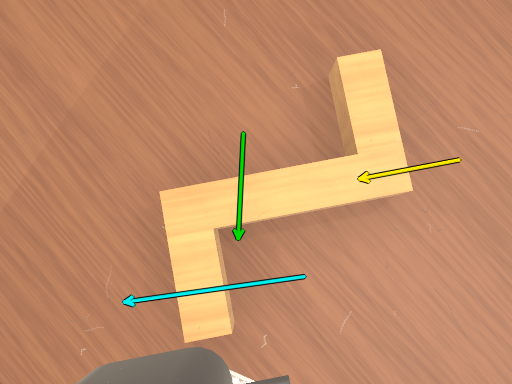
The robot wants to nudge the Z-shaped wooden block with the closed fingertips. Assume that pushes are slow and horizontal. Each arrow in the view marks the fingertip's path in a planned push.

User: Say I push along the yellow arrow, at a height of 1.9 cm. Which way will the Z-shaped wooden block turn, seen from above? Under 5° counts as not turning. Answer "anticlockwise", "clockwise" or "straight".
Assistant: straight

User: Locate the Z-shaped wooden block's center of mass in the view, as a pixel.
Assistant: (284, 193)
